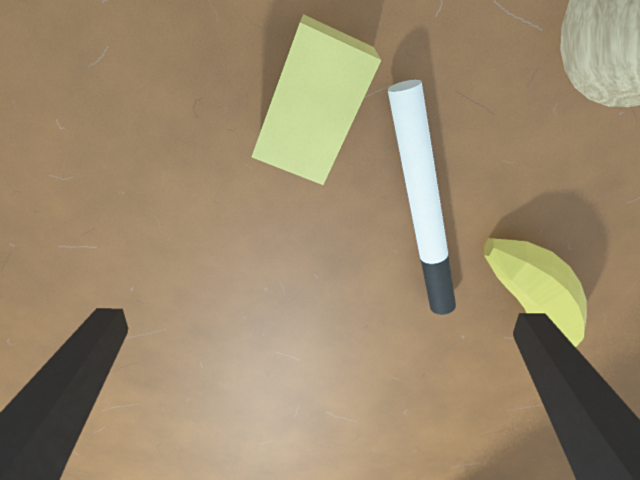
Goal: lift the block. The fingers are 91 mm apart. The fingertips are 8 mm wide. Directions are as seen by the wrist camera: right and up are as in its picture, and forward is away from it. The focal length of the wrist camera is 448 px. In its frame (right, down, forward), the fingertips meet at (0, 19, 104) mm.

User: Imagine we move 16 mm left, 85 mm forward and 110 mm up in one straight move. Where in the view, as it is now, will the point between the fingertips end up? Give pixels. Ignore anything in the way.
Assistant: (283, 25)

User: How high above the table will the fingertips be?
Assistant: 18 mm

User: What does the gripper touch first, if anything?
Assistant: Nothing
